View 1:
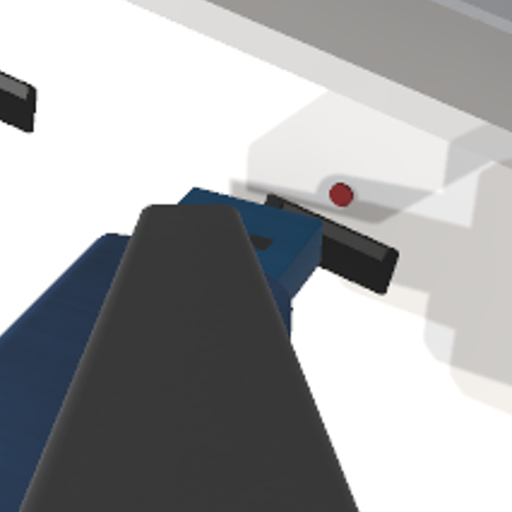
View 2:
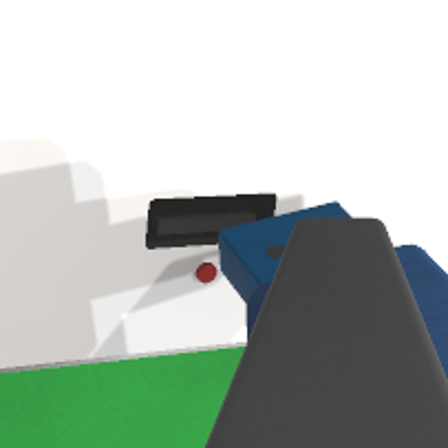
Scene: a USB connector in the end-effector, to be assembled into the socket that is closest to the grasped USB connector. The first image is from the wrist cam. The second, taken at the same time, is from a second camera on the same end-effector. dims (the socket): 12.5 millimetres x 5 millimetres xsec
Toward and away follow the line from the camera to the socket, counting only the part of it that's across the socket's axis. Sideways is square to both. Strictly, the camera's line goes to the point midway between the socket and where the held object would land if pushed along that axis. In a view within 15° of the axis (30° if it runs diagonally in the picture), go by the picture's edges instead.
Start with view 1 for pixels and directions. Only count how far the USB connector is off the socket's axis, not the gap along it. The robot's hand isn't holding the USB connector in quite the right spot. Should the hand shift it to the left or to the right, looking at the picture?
It should shift it to the right.
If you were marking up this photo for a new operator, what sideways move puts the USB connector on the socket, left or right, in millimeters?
Right, 5.6 mm
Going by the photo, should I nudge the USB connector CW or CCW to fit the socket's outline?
Nudge it 11° CW.
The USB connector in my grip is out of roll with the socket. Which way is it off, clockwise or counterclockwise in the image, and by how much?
Counterclockwise, by 11°.
